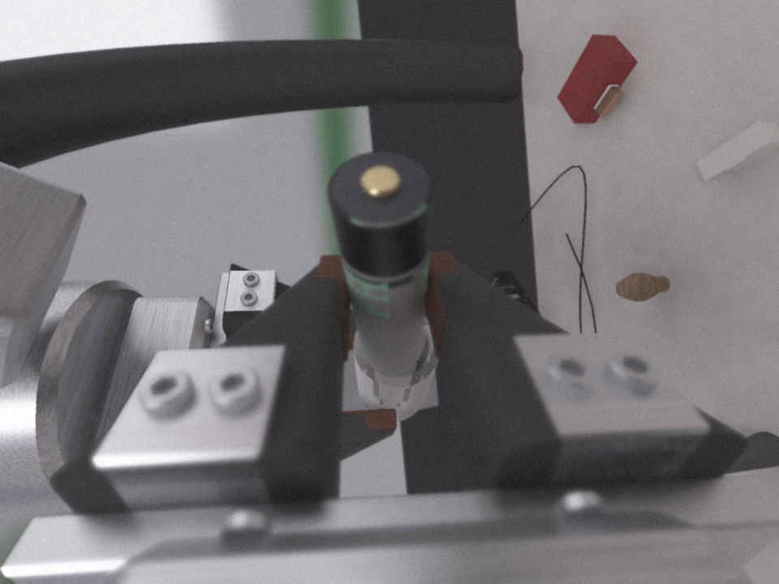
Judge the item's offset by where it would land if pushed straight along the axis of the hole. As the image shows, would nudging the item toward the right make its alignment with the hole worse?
No
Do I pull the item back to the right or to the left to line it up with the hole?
right
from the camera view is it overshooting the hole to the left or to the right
to the left
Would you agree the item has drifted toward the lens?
Yes
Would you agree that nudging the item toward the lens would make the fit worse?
Yes
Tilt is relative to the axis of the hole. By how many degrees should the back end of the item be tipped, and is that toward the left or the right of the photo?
3.6°, toward the right.
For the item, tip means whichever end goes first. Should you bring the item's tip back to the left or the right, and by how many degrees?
The left, 3.6°
